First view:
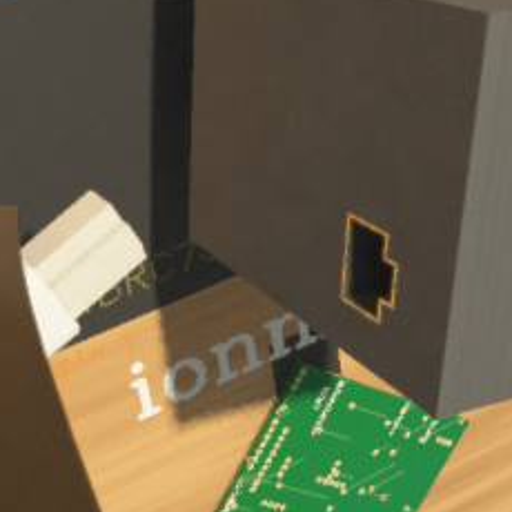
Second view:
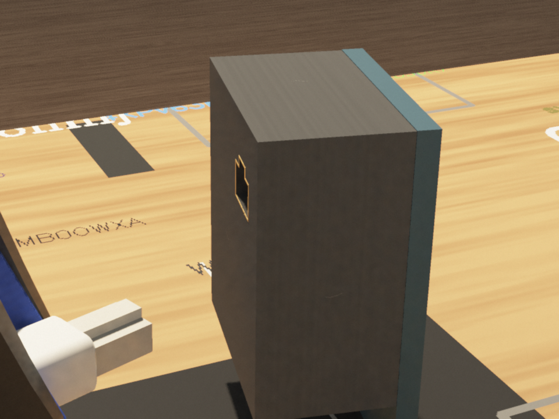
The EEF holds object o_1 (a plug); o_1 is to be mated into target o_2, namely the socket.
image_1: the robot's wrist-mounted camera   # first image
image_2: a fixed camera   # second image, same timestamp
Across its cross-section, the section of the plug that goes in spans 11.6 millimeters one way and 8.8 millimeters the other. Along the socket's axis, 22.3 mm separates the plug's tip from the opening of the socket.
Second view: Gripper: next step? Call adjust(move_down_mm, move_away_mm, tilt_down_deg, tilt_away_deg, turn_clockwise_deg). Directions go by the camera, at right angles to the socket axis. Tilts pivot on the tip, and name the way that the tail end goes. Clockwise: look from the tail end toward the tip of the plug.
adjust(-25.4, -13.0, -13, 30, 0)

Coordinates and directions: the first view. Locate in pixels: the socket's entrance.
(363, 267)

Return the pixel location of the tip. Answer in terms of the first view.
(119, 222)

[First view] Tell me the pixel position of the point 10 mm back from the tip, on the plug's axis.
(69, 265)

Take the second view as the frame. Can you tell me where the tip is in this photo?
(135, 326)

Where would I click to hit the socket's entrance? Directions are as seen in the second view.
(241, 190)

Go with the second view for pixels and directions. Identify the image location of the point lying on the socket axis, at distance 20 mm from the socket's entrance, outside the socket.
(141, 197)

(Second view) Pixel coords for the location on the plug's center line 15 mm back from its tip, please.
(74, 352)

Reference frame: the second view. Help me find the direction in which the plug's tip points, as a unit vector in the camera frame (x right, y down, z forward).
[0.70, -0.27, 0.66]

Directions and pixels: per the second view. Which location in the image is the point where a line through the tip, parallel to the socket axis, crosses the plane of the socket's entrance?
(241, 315)

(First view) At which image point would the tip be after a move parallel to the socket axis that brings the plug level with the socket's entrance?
(246, 199)

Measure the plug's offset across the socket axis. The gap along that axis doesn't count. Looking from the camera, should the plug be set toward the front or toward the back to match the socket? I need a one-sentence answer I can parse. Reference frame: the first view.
It should be set toward the front.
